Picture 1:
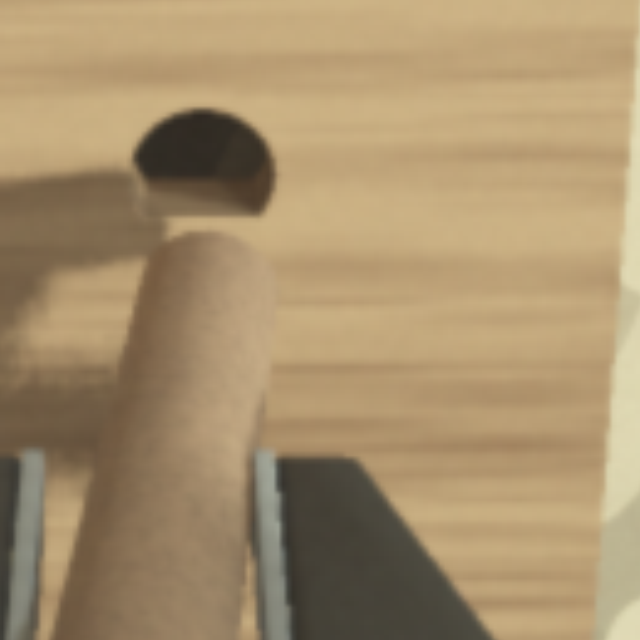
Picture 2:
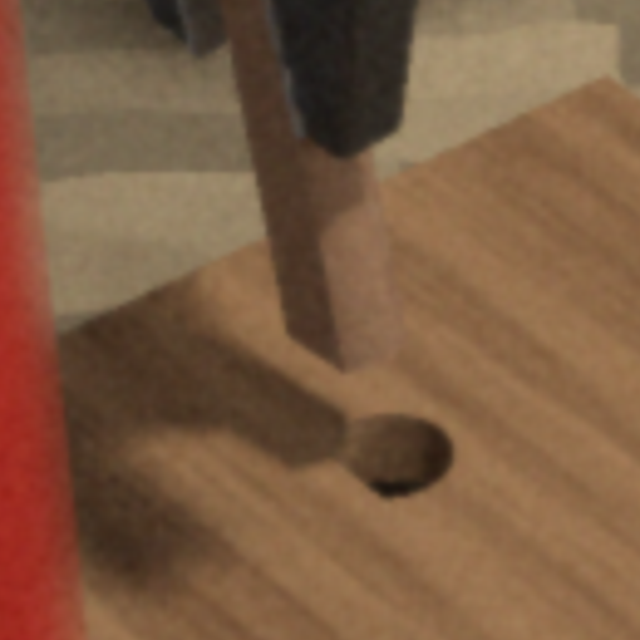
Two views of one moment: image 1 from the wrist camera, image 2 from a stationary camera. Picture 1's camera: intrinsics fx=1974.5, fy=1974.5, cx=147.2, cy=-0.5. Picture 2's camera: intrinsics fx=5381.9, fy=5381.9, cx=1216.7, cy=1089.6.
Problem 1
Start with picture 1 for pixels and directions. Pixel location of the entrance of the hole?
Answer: (201, 177)

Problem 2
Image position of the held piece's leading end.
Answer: (208, 292)

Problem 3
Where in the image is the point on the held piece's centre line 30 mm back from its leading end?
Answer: (156, 577)

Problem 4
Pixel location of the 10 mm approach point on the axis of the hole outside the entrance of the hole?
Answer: (205, 240)

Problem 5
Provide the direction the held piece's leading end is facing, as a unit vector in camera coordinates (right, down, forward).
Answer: [0.12, -0.35, 0.93]

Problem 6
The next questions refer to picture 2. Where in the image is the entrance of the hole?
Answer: (384, 454)

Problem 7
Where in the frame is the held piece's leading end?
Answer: (344, 341)

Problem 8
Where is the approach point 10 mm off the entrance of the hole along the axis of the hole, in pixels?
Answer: (375, 348)

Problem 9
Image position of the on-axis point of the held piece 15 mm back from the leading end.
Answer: (310, 165)

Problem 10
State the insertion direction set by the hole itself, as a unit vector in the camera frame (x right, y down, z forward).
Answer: [-0.04, 0.70, 0.71]

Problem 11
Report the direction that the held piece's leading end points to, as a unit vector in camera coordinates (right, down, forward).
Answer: [0.06, 0.75, 0.66]

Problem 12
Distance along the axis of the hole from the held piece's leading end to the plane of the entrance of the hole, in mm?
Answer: 12 mm

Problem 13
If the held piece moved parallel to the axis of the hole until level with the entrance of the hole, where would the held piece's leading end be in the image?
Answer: (357, 470)

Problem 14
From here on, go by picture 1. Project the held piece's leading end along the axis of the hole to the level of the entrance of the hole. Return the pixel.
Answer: (203, 211)

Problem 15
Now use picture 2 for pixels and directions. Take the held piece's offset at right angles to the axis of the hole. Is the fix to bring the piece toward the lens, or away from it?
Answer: Away from the lens, 2 mm.

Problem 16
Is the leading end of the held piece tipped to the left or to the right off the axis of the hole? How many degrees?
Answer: Right, 5 degrees

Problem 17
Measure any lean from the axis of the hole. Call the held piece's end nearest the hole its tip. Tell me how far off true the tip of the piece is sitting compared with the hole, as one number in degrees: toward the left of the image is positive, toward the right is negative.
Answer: -5°

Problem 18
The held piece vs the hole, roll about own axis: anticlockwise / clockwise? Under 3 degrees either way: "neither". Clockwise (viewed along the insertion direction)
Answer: neither

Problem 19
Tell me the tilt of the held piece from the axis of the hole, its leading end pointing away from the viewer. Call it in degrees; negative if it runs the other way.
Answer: -5

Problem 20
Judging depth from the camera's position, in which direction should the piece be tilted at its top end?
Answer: Toward the camera's position

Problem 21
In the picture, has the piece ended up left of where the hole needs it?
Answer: Yes

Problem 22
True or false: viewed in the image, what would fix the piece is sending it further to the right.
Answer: True

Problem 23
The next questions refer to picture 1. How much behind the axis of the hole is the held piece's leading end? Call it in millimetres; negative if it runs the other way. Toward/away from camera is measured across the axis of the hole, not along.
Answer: 3
